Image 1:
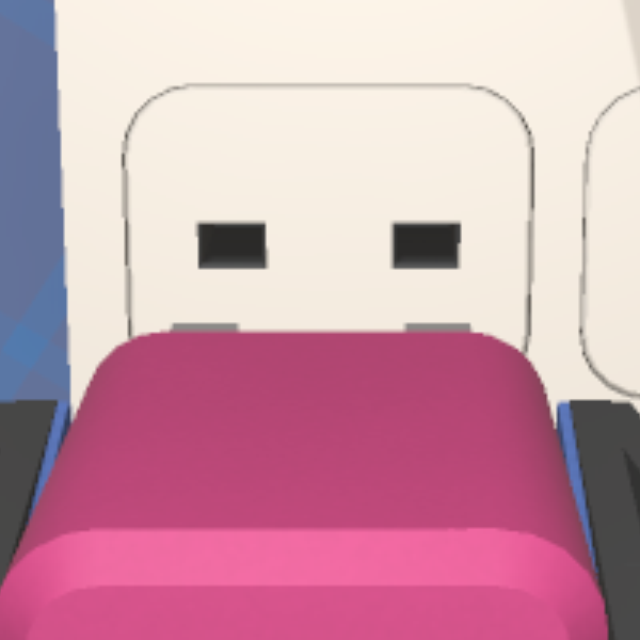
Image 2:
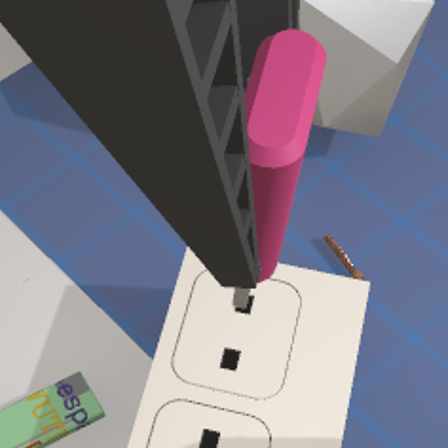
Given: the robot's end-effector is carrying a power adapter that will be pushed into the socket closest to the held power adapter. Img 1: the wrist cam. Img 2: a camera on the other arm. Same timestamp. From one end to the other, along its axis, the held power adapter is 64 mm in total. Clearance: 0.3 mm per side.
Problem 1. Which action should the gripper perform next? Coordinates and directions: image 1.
It's lined up and straight, so slide it straight in.
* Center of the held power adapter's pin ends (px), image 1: x=321, y=341
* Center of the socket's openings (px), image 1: x=328, y=245
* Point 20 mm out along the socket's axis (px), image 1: x=324, y=296
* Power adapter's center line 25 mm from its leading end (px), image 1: x=314, y=436
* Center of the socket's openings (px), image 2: x=237, y=330
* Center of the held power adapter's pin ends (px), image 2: x=249, y=267
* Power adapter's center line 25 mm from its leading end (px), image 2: x=259, y=209
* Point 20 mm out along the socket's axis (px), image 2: x=243, y=297
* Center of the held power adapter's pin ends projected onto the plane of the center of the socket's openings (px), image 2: x=237, y=330
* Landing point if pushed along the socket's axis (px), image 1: x=329, y=245
